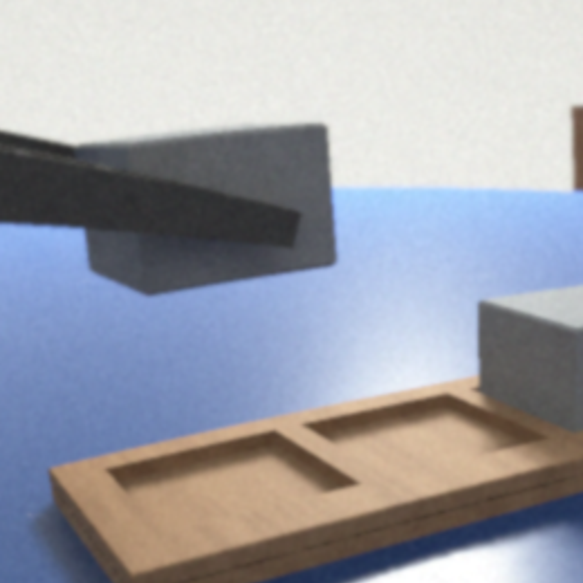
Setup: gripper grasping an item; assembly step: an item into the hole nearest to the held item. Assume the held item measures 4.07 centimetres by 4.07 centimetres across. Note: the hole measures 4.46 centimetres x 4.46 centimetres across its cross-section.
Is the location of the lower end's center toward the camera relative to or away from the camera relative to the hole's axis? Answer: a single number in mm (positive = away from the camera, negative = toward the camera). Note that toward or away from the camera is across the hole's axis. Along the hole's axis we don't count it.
+2

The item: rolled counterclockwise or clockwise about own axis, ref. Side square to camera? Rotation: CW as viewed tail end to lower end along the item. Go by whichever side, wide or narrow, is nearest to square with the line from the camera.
counterclockwise
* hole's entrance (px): (226, 475)
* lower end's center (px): (207, 268)
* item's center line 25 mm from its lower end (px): (195, 152)
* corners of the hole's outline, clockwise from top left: (104, 468), (275, 429), (362, 484), (165, 533)
